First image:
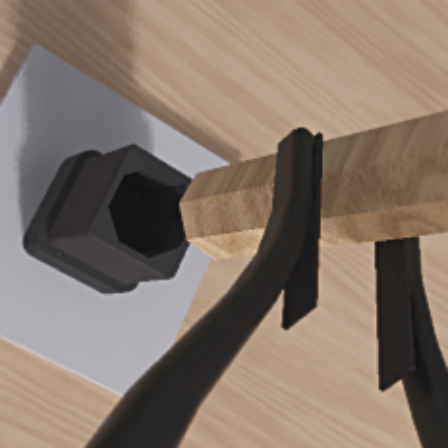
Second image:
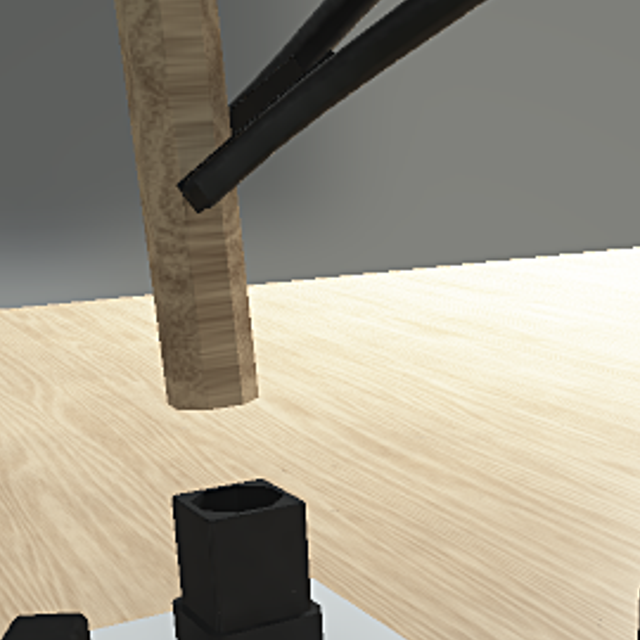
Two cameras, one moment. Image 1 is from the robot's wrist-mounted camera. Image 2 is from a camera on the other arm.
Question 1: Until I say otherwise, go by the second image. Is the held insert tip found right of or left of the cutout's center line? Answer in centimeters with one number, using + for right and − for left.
-0.31

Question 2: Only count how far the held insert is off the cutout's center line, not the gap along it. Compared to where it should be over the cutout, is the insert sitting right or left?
left

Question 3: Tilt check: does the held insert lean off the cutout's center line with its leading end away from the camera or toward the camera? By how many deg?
toward, 1°

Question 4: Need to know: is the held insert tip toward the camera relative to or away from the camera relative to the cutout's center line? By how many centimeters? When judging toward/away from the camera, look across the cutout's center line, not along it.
away, 0.51 cm
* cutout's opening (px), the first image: [152, 211]
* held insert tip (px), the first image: [221, 212]
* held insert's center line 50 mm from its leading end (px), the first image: [383, 183]
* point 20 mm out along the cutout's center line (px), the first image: [196, 201]
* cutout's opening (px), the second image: [237, 498]
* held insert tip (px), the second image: [213, 400]
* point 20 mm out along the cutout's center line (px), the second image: [229, 400]
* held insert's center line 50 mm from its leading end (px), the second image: [181, 133]
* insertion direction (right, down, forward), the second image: [0.04, 0.93, 0.35]
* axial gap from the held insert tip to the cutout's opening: 1.90 cm
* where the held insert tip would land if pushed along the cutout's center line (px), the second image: [221, 492]
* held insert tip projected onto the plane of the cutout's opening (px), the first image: [178, 221]

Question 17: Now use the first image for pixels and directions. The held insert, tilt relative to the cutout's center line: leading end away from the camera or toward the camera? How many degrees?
toward, 2°

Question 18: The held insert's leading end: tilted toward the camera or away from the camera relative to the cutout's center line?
toward
